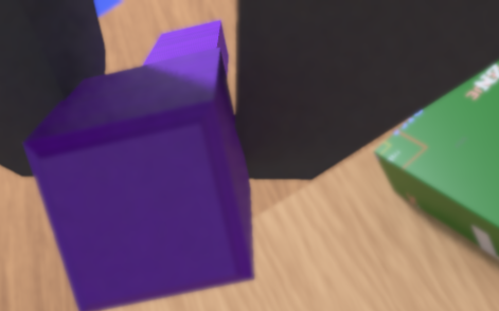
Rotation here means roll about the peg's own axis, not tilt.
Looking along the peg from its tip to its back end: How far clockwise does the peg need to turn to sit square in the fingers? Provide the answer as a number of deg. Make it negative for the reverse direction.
-13.2
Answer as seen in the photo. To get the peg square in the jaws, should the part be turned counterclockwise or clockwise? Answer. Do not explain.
Clockwise
